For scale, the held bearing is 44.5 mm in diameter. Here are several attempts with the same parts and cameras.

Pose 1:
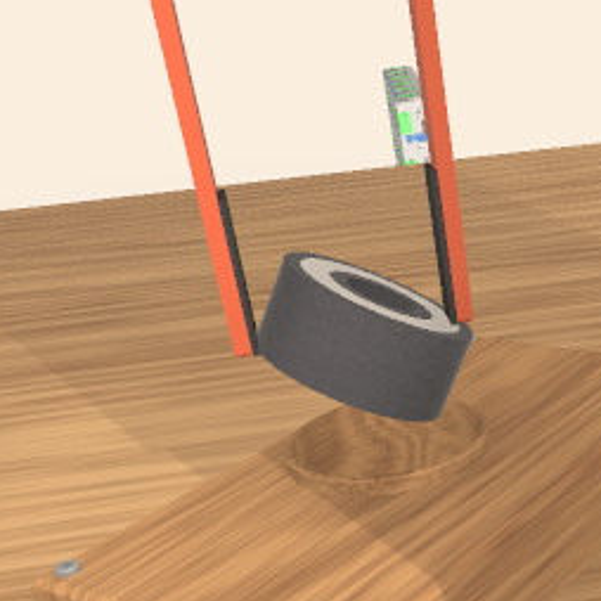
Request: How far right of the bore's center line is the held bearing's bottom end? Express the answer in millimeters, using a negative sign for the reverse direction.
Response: -5.9

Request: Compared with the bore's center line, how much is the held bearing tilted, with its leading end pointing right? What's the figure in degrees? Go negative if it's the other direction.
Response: -30

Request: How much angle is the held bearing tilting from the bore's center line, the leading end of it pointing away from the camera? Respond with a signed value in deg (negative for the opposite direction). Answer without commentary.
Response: -2
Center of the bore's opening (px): (387, 434)
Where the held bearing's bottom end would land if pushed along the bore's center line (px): (361, 433)
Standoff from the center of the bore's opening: 14.3 mm

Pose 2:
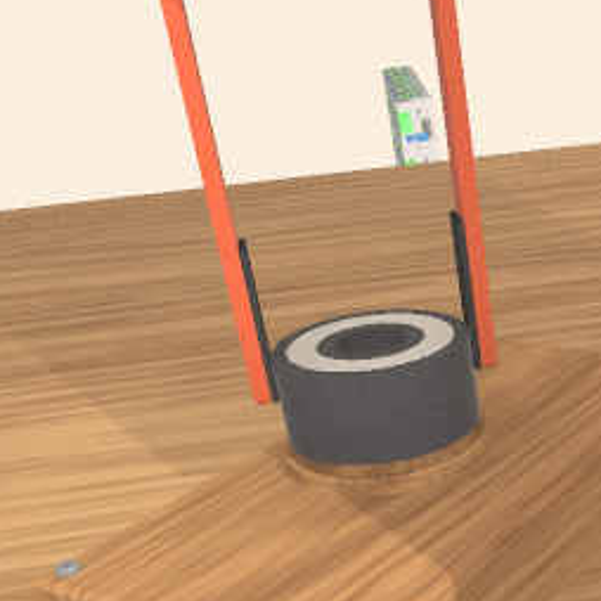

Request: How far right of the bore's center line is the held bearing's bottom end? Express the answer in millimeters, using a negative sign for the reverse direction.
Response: 0.0

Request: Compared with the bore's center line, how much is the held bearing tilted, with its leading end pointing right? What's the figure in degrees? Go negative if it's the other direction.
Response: 0

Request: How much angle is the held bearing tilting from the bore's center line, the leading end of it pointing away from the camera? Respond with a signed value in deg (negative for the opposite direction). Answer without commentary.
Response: 0
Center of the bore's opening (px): (387, 434)
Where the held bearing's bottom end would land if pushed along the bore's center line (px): (387, 434)
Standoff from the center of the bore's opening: 2.8 mm

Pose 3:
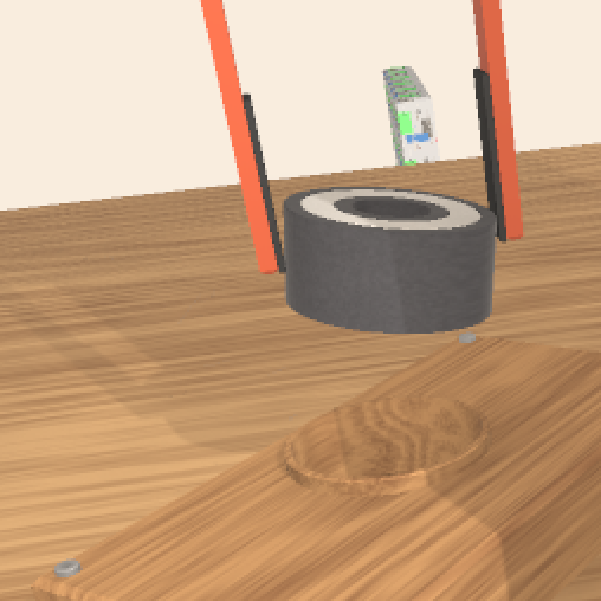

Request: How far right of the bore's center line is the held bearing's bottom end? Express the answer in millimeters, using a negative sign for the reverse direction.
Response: +5.7

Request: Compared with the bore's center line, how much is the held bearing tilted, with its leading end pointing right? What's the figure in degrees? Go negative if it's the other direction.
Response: -10

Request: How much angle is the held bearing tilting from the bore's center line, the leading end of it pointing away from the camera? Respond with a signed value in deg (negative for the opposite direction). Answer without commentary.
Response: 0
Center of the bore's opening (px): (387, 434)
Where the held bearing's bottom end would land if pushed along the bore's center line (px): (411, 435)
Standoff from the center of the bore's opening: 31.8 mm

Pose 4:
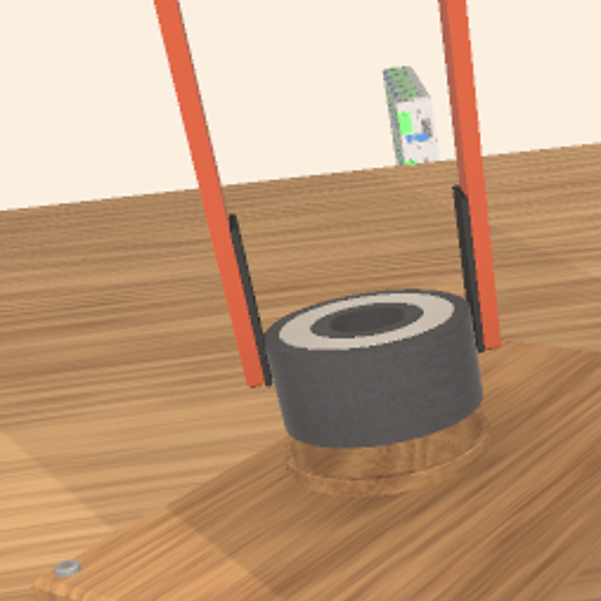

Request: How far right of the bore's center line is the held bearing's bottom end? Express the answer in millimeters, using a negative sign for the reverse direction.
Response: +0.6

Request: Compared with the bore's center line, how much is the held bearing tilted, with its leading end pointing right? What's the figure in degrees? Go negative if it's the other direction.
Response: +1

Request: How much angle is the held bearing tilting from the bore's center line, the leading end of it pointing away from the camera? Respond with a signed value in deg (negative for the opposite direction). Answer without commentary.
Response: -1
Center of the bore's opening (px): (387, 434)
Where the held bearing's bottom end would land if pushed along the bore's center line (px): (392, 449)
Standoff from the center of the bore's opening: 10.3 mm

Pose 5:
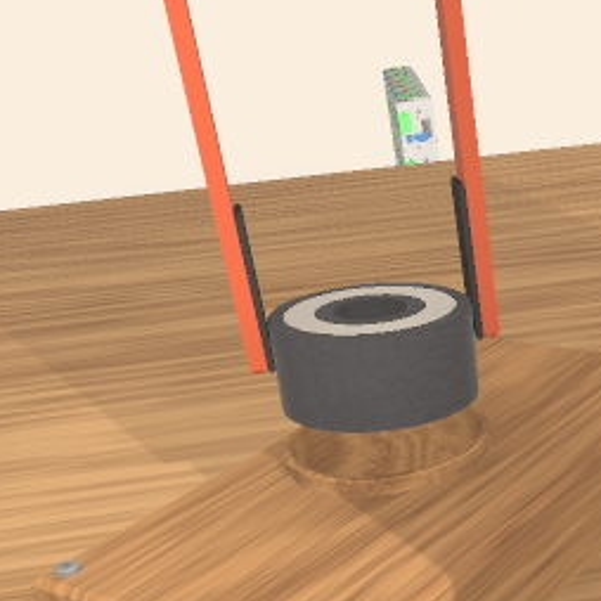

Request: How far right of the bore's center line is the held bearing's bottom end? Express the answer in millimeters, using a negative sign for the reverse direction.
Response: +0.3

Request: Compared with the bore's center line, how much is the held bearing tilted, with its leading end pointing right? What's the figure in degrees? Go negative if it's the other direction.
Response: -2

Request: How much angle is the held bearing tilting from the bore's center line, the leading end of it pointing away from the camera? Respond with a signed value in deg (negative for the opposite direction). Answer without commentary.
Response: -2
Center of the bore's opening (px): (387, 434)
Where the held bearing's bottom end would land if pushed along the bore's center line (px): (389, 438)
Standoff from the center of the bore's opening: 10.6 mm

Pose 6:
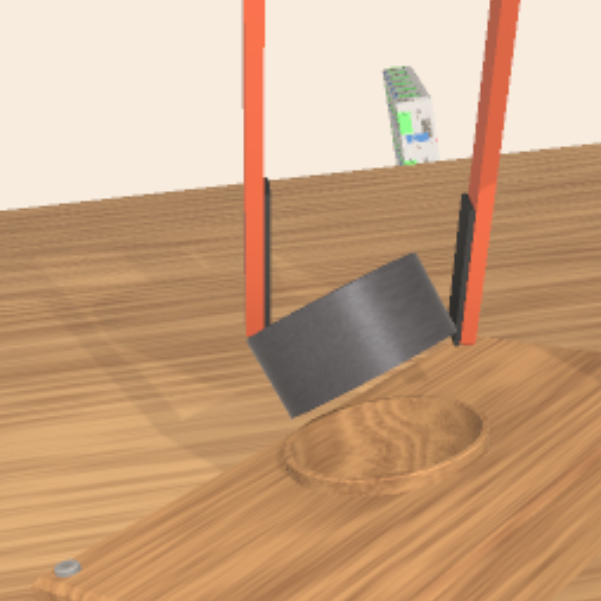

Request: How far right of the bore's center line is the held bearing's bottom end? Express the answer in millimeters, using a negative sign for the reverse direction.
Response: -0.4

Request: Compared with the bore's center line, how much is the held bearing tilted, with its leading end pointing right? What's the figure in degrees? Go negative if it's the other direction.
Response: +19

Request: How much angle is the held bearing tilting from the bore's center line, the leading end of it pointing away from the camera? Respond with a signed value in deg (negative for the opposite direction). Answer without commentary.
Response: -18
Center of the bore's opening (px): (387, 434)
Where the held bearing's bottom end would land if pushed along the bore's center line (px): (382, 416)
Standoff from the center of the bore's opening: 11.0 mm
